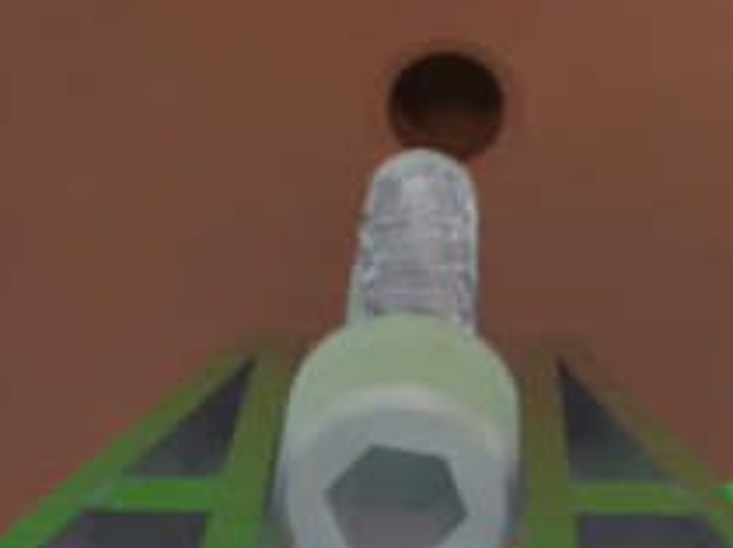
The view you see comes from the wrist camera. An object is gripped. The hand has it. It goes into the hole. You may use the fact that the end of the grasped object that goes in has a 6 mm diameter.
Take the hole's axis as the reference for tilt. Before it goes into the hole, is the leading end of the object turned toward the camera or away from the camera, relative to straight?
toward
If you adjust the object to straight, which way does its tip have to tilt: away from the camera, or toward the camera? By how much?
Away from the camera, 4 degrees
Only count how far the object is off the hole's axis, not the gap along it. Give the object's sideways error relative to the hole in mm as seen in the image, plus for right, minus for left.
-0.9 mm
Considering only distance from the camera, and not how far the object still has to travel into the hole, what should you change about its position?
Move it closer to the camera
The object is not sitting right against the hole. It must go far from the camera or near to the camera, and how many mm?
Near to the camera, by 1.9 mm.
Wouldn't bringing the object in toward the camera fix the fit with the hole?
Yes
